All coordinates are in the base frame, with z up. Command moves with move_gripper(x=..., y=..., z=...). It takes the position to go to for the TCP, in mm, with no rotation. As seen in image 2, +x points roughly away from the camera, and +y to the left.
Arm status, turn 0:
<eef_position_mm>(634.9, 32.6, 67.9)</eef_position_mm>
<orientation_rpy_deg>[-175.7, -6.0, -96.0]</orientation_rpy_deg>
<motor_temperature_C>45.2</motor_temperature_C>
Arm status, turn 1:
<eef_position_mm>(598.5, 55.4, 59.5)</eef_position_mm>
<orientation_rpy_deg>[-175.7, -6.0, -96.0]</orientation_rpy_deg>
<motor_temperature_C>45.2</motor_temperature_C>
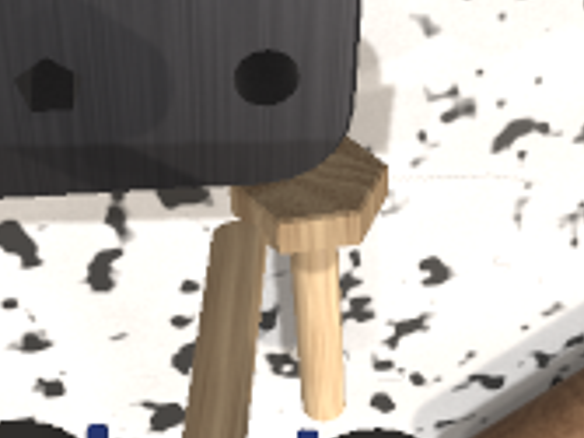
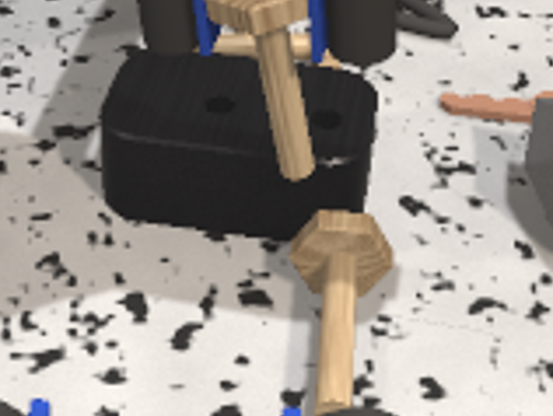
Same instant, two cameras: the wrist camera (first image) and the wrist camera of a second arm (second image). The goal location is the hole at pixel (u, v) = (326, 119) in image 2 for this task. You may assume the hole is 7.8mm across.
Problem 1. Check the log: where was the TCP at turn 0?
(634.9, 32.6, 67.9)
